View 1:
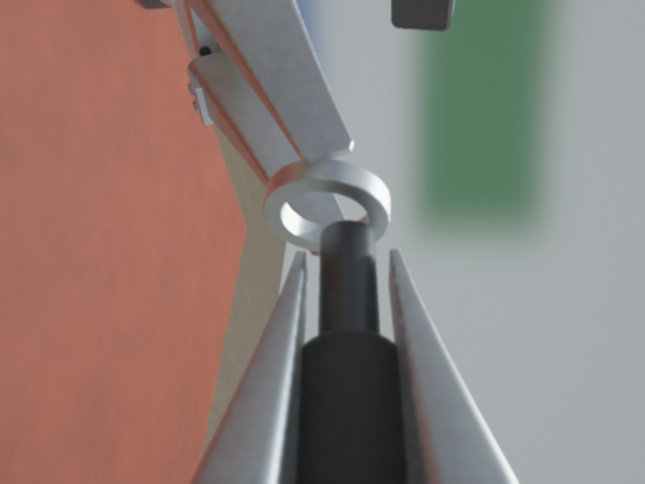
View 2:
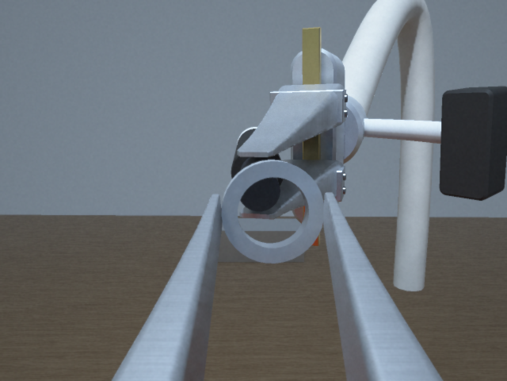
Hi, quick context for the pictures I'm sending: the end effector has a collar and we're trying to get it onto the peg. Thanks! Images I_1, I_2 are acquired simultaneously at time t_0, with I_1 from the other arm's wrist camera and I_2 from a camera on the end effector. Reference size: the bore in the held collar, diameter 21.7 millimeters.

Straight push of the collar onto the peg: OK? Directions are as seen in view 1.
Not yet. Swing the collar's tail end 5.5 deg to the left and 4.8 deg away from the viewer, pivoting on its leading end. Move the collar 5.5 mm to the right and 3.4 mm away from the viewer. Then guide it straight on.
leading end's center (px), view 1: (325, 219)
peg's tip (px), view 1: (347, 237)
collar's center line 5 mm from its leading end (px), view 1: (327, 203)
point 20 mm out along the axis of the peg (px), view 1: (346, 179)
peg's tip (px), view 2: (259, 191)
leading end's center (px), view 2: (271, 209)
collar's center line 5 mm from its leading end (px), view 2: (273, 212)
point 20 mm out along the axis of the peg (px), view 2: (260, 208)
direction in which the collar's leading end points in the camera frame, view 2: [-0.08, -0.13, 0.99]
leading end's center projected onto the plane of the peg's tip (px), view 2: (270, 207)
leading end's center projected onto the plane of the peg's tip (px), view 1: (325, 228)
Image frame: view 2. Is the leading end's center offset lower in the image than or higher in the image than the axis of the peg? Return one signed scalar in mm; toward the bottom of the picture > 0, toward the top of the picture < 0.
5.3
